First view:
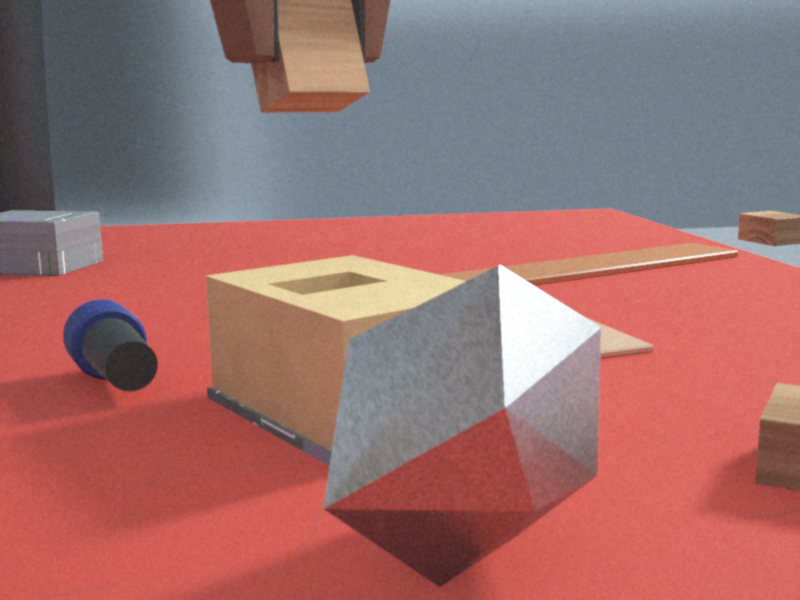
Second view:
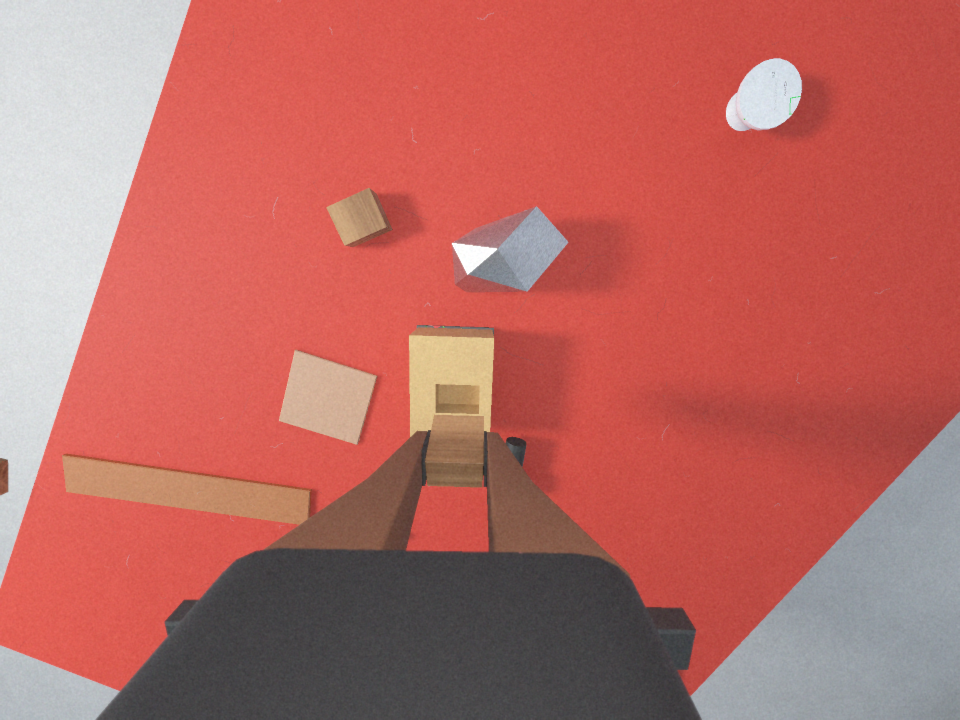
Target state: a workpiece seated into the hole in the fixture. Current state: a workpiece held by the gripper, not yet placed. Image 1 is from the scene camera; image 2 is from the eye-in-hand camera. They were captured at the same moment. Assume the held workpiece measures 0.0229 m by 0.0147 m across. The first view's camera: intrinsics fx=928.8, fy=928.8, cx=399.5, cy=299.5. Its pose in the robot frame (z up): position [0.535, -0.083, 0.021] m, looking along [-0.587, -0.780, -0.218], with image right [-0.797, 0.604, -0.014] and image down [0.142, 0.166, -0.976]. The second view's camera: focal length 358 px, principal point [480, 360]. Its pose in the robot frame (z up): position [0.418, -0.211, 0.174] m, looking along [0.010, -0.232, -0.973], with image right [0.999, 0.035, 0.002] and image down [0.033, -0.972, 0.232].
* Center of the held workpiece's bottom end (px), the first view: [315, 102]
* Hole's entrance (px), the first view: [327, 282]
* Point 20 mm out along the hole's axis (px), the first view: [325, 205]
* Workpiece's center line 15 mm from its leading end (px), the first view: [303, 44]
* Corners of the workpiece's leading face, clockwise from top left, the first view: [260, 113], [289, 92], [370, 92], [338, 112]
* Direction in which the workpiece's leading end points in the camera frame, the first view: [0.20, 0.98, -0.06]
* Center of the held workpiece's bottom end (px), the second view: [459, 427]
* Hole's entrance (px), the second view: [457, 399]
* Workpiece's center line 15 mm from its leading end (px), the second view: [456, 451]
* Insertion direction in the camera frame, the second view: [0.00, -0.23, 0.97]
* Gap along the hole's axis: 46 mm
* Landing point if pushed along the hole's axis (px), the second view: [463, 395]
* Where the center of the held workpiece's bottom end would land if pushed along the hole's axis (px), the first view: [321, 285]
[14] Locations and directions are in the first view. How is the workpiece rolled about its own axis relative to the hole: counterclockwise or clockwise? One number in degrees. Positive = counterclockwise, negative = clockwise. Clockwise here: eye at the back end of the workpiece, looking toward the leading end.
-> 1
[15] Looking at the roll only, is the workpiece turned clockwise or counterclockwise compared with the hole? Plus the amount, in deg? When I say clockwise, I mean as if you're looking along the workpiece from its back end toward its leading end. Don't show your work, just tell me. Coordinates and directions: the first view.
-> 1° counterclockwise
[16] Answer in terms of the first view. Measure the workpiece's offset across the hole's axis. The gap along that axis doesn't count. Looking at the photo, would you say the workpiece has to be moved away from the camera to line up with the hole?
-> Yes
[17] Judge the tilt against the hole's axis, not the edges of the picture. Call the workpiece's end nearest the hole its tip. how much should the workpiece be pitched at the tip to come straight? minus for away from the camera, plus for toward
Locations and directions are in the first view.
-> -17°
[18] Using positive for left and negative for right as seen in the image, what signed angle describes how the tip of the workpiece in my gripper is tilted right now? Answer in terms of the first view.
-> -10°
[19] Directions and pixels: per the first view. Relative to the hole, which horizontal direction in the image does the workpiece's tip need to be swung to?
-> Left
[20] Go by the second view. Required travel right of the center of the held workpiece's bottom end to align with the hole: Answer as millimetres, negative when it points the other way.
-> -3
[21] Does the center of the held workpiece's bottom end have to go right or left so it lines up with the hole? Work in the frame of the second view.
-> Left
